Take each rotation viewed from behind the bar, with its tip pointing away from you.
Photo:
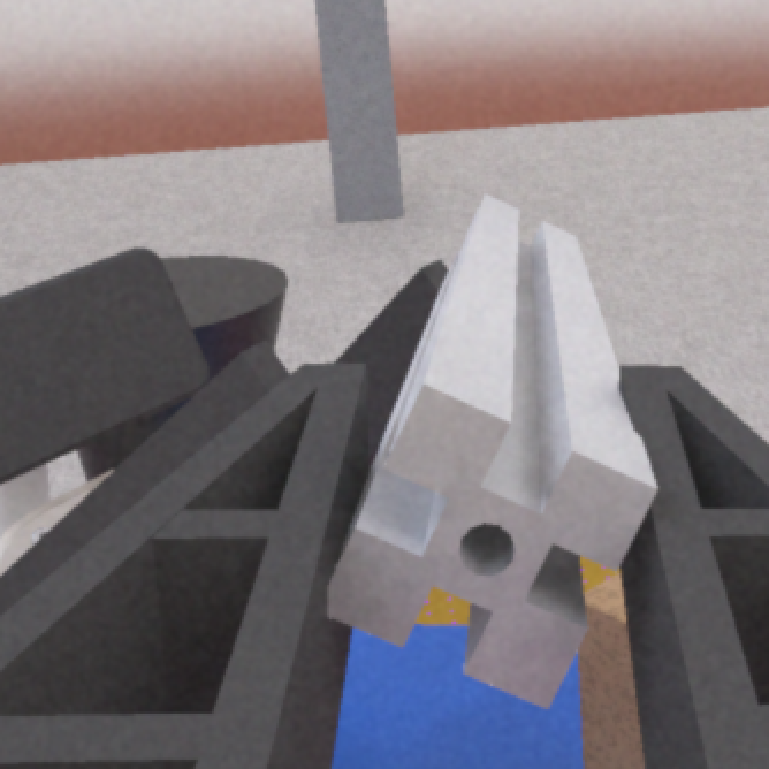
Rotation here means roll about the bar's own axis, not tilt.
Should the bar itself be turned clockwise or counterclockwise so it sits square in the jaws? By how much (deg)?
24 deg counterclockwise
